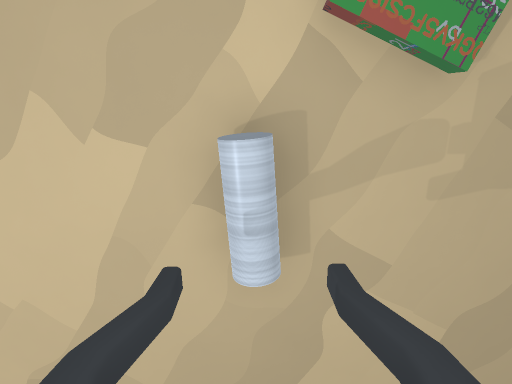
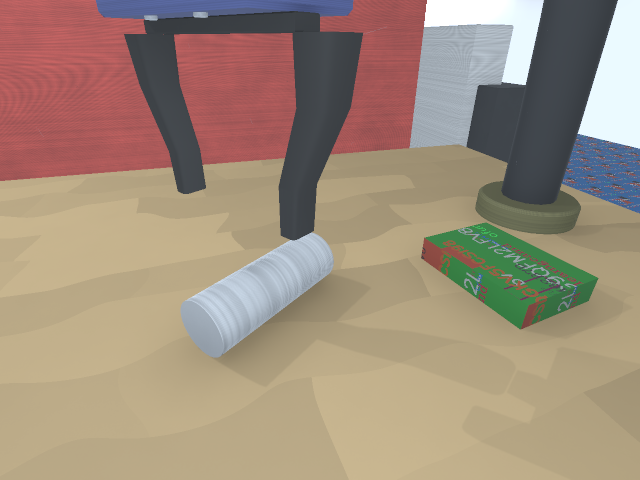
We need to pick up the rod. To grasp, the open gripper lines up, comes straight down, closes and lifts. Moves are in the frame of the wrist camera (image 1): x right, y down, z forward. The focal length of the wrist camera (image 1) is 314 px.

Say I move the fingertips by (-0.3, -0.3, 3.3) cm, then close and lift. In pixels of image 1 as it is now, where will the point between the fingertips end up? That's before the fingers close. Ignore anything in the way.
(249, 258)

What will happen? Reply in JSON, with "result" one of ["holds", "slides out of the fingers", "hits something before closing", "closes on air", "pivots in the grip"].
{"result": "closes on air"}
